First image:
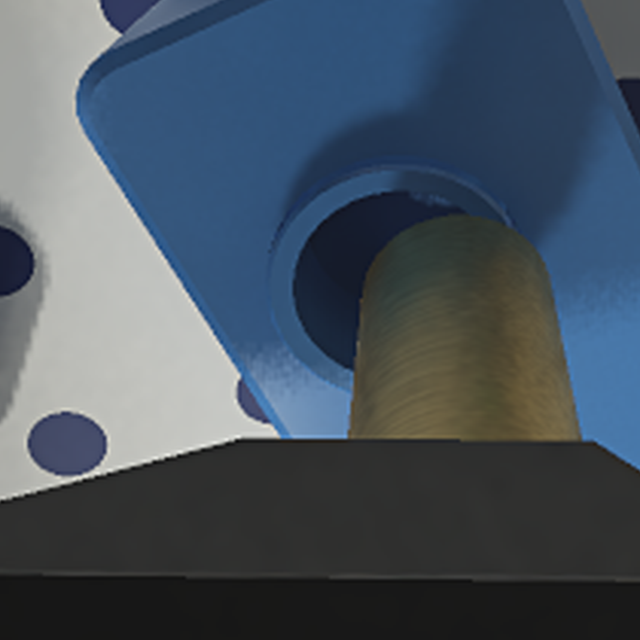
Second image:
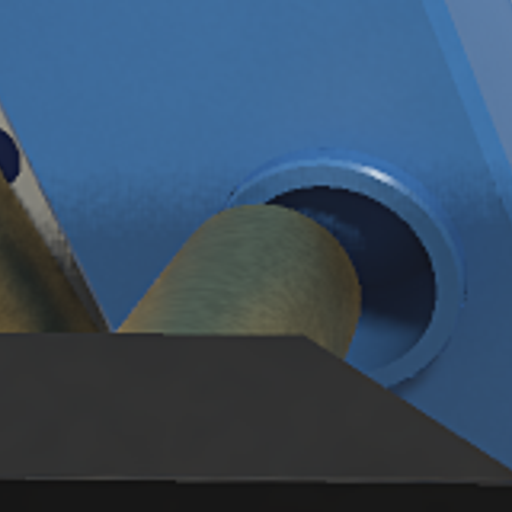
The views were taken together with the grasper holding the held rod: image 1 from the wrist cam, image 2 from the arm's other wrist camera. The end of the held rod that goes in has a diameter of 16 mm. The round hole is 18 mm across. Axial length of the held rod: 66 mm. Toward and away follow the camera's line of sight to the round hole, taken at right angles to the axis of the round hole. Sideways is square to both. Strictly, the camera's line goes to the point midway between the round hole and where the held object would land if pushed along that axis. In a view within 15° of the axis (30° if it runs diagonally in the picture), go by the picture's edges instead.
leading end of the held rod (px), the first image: [458, 299]
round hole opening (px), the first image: [399, 287]
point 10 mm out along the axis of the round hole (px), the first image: [399, 342]
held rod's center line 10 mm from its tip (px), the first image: [461, 365]
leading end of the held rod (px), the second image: [266, 293]
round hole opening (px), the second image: [331, 282]
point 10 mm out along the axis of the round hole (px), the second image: [304, 347]
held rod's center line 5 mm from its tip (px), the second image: [251, 321]
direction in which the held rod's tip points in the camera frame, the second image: [0.19, -0.22, 0.96]
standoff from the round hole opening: 3 mm
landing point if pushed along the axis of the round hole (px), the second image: [276, 275]
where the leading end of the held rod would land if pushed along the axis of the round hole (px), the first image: [456, 284]
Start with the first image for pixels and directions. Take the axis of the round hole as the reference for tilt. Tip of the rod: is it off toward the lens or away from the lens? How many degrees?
Toward the lens, 5.0°
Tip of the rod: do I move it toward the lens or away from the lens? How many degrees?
Away from the lens, 5.0°
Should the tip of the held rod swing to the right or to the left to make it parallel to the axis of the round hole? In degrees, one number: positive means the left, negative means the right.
1.3
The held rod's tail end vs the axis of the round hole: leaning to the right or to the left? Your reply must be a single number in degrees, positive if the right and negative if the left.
-1.3
